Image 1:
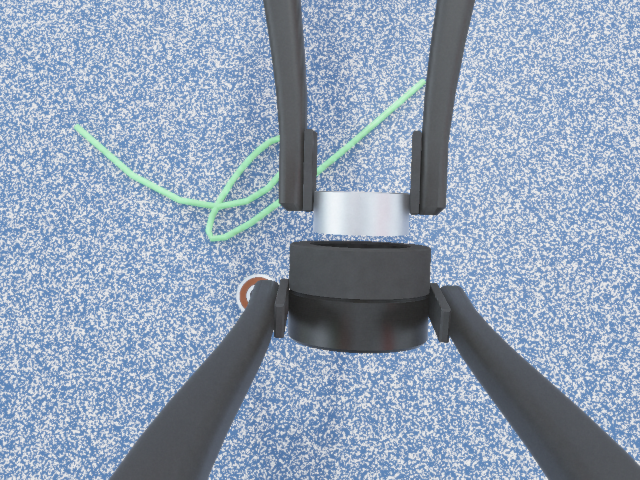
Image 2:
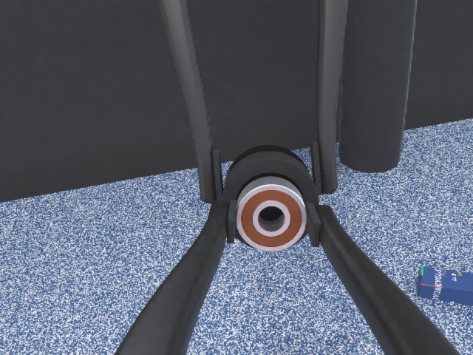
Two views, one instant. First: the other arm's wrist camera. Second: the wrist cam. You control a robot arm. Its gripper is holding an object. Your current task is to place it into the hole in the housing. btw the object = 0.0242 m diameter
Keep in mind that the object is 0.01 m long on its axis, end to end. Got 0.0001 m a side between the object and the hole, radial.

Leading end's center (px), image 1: (360, 232)
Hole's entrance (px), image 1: (360, 244)
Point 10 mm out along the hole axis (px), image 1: (361, 205)
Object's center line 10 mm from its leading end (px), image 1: (361, 193)
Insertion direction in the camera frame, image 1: [-0.03, 1.00, 0.06]
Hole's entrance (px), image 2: (270, 206)
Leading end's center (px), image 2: (270, 208)
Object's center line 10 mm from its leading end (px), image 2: (271, 218)
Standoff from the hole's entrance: 3.0 mm
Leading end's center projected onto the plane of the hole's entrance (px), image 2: (269, 206)
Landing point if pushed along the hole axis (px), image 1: (360, 244)

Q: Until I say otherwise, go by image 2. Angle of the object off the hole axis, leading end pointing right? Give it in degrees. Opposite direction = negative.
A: 0
